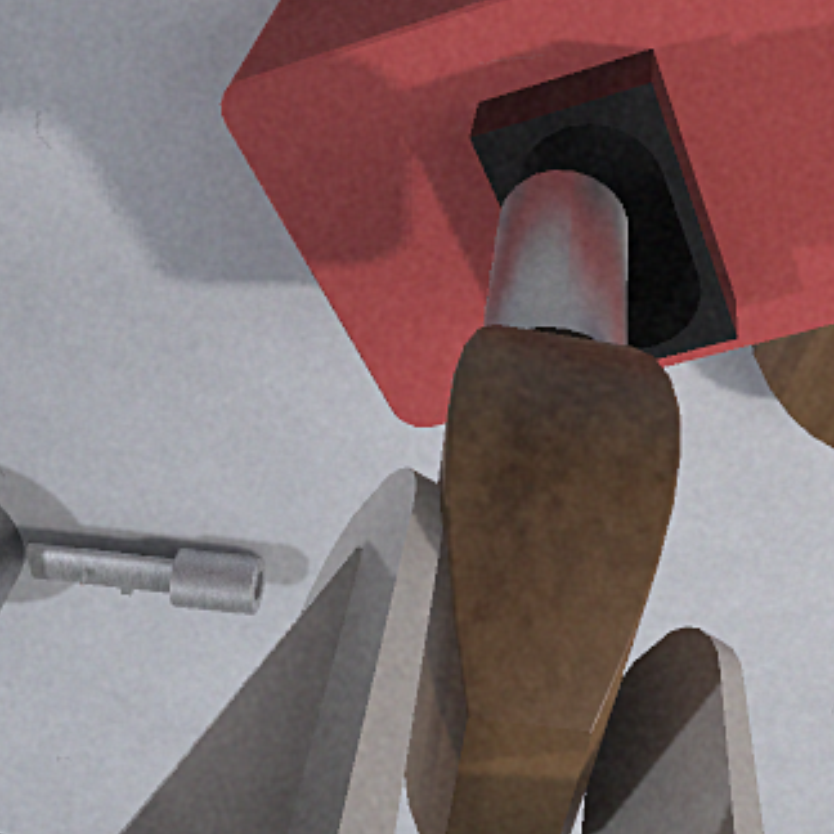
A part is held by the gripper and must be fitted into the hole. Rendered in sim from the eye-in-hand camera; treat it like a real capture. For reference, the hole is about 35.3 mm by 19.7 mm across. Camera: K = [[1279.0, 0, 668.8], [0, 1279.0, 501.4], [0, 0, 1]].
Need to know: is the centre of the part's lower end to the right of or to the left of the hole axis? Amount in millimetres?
7.1 mm left
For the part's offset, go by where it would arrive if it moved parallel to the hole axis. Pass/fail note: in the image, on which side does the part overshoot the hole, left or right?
Left
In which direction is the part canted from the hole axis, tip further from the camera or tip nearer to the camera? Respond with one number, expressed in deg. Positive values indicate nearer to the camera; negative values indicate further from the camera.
3.2
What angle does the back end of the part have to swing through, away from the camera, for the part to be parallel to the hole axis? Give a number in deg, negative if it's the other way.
-3.2
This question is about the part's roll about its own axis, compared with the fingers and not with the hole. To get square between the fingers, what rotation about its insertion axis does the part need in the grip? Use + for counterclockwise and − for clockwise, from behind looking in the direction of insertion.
-26.4°
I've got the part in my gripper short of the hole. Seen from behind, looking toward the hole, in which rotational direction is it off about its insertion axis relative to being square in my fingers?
Counter-clockwise
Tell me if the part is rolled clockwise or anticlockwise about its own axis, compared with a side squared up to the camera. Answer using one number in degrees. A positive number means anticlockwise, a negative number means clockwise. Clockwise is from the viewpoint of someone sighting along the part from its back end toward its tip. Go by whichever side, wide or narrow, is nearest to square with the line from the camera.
-5.1
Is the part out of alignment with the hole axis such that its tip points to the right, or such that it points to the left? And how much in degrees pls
1.4° left
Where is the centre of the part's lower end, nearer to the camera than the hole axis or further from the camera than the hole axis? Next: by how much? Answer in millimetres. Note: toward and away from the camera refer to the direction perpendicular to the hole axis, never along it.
3.3 mm nearer
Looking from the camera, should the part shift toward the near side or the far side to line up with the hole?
Far side
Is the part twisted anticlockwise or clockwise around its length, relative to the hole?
clockwise
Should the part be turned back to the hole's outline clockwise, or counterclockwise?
counterclockwise
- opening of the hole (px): [611, 244]
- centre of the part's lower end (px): [554, 274]
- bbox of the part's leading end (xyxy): [487, 170, 623, 365]
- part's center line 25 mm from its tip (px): [543, 405]
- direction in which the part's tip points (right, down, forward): [-0.02, -0.71, 0.70]
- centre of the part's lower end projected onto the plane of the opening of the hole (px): [561, 216]
